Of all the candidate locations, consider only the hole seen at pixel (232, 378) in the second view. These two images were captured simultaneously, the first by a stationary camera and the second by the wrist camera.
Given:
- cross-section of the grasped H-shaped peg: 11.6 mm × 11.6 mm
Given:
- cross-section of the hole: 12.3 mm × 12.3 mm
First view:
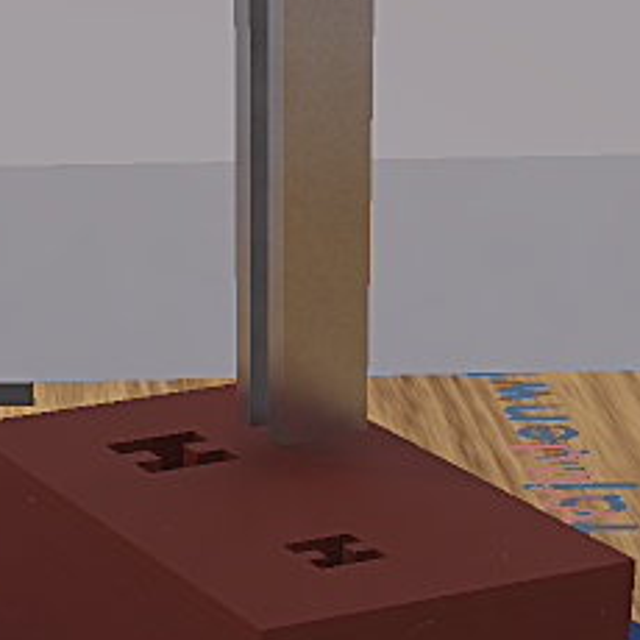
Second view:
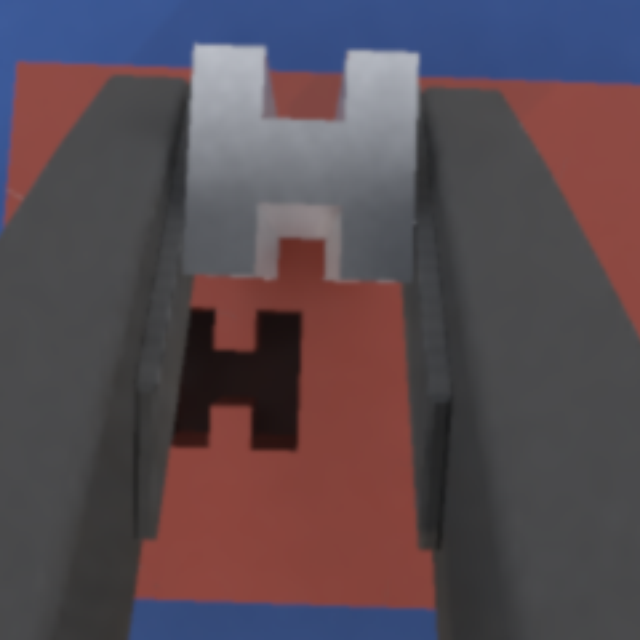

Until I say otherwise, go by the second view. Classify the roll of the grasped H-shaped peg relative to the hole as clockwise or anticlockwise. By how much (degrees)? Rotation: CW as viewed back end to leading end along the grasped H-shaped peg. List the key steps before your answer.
Across its leading end, its midline runs from [239, 211] to [367, 216]
Matched to the hole, that would run from [239, 211] to [367, 216]
So it's rolled about 0°
Final answer: 0°
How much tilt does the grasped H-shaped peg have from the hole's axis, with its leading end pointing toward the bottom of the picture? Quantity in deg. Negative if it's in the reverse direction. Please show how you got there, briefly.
Leading end at [303, 214]
50 mm back along its center line: [302, 184]
If it were straight, that would be at [306, 160]
The difference has a component of 23.2 px toward the bottom of the picture
At about 16.07 px/mm, that's 23.2 / 16.07 = 1.4 mm
Its back end leans asin(1.4 / 50) = 2° that way, so its leading end points toward the top of the picture
Final answer: -2
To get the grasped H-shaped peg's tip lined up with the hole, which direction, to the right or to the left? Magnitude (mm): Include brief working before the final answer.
Leading end at [303, 214], hole at [232, 378]
Gap along the axis ≈ 3.0 mm
Pushed straight in, it lands at [303, 216]
Its miss has a component of 69.2 px to the right
Scale that way ≈ 10.94 px/mm
Offset = 69.2 / 10.94 = 6.3 mm
Final answer: 6.3 mm left
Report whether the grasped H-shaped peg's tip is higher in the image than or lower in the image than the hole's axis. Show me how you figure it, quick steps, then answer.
Leading end at [303, 214], hole at [232, 378]
Gap along the axis ≈ 3.0 mm
Pushed straight in, it lands at [303, 216]
Its miss has a component of 162.0 px toward the top of the picture
Scale that way ≈ 11.23 px/mm
Offset = 162.0 / 11.23 = 14.4 mm
Final answer: higher
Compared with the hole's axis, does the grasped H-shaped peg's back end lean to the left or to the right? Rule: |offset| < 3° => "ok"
ok
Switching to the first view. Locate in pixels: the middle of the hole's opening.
[172, 451]
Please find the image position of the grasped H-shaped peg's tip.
[301, 424]
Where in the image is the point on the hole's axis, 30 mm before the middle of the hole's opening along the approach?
[175, 205]
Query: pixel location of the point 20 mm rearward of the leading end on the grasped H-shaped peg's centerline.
[302, 261]
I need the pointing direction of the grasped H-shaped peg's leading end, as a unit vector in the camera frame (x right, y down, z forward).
[0.04, 0.88, 0.46]
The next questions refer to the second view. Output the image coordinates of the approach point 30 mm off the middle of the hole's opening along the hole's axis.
[218, 388]
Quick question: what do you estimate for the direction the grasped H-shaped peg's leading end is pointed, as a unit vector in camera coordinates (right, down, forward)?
[-0.01, 0.22, 0.98]
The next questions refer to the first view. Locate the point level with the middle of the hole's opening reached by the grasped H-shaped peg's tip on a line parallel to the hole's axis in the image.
[300, 448]
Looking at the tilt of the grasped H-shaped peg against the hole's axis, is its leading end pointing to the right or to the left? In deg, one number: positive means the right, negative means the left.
2
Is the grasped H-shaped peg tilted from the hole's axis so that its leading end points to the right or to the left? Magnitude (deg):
2° right
